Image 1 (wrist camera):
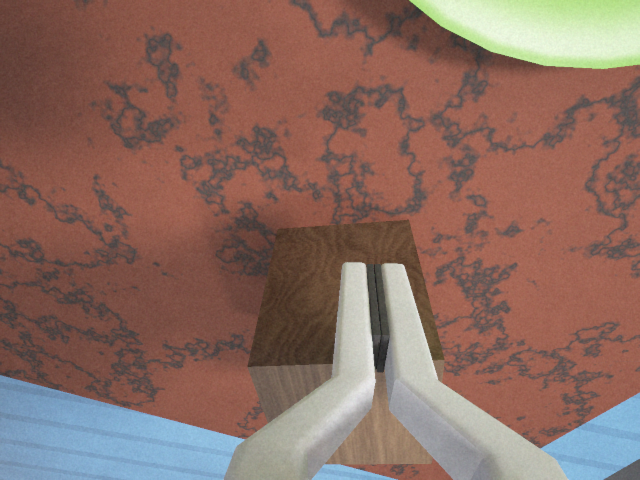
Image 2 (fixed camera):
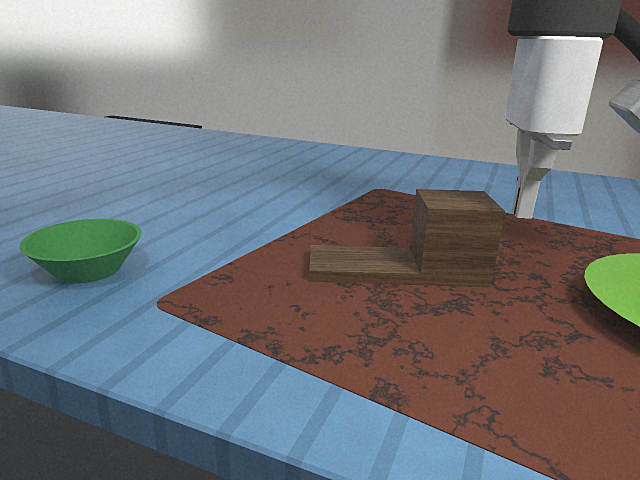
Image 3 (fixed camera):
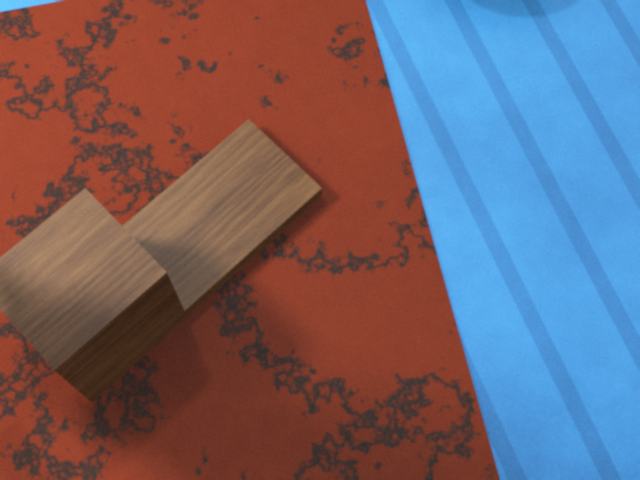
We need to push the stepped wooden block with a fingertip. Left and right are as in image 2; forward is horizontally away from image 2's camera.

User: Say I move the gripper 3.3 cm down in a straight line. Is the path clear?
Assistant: Yes.
